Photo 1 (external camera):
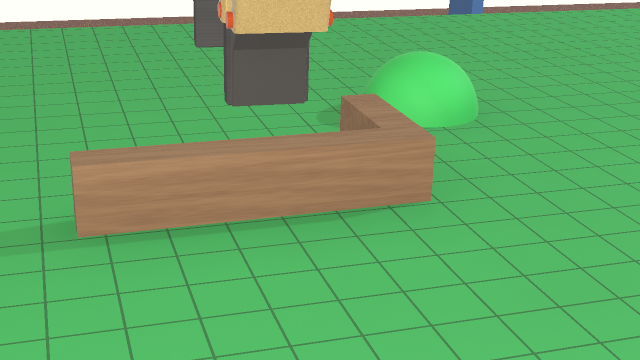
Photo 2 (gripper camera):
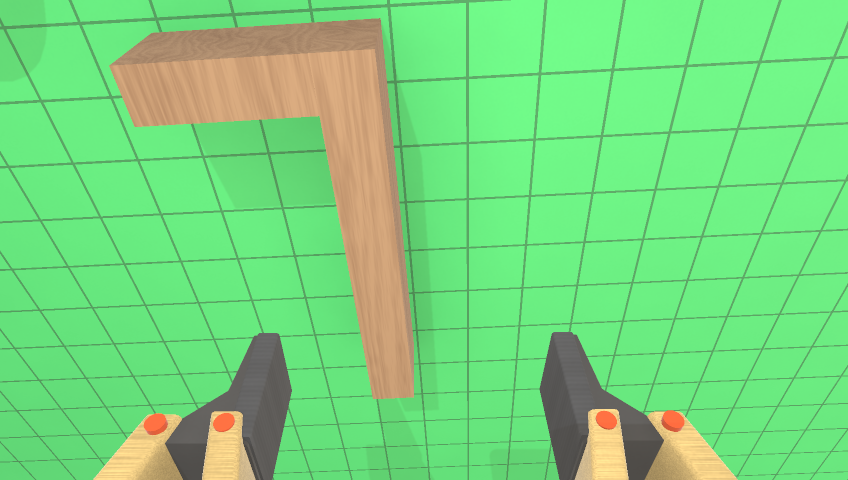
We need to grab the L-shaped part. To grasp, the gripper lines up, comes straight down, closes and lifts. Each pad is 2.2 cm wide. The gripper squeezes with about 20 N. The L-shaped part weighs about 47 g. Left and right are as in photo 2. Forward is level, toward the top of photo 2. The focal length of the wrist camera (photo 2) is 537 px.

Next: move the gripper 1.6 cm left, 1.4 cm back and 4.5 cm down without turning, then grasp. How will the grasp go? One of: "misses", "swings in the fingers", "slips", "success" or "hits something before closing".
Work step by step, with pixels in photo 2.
Open fingertips: [271, 289] and [470, 289]
Their height above the table: 1.3 cm
Way in: clear.
The fingers overlap it by 1.4 cm from their tips.
Width at the pads: 1.6 cm
Once gripped, the pads press on it head-on.
Weight: about 47 g
Center of mass: [343, 203], 3.9 cm horizontally from the middle of where it's gripped
The pads can hold that.
Answer: success
